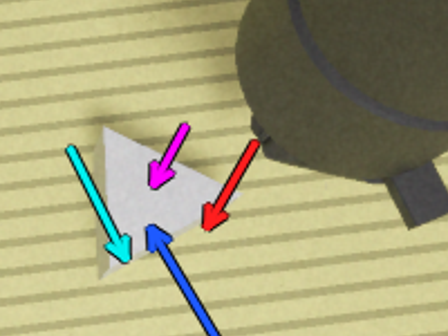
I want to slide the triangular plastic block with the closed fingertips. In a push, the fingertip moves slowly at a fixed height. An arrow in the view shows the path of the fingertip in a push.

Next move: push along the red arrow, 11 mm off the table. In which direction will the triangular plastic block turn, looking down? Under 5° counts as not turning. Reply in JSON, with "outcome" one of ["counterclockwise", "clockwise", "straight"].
{"outcome": "clockwise"}

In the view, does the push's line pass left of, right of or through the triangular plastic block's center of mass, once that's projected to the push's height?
Right of it

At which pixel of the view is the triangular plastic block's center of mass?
(143, 206)

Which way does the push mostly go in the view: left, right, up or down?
down

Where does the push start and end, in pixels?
From (255, 143) to (207, 226)
